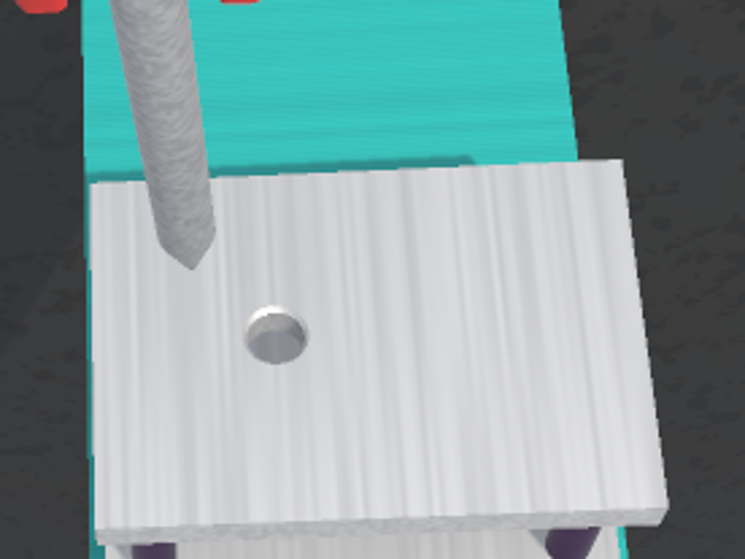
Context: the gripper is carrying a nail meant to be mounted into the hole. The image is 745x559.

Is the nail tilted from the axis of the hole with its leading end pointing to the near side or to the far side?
far side

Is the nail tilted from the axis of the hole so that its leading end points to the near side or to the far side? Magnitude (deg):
12° to the far side

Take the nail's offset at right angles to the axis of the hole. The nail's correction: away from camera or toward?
Away from the camera.

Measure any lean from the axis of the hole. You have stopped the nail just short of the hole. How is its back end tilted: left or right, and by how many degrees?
Left, 3°

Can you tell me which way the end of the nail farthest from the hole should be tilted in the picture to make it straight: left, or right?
Right

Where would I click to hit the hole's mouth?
[275, 335]

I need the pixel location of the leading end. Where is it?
[191, 266]

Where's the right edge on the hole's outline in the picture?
[304, 335]

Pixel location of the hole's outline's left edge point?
[246, 334]

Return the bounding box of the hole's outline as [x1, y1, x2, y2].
[247, 310, 304, 360]

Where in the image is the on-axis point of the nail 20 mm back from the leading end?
[174, 161]

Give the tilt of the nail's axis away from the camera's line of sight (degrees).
23

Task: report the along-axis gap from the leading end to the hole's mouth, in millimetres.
25.7

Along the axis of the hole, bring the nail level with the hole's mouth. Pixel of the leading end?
[194, 414]

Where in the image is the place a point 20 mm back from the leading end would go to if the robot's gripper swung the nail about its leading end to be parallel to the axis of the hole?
[189, 113]
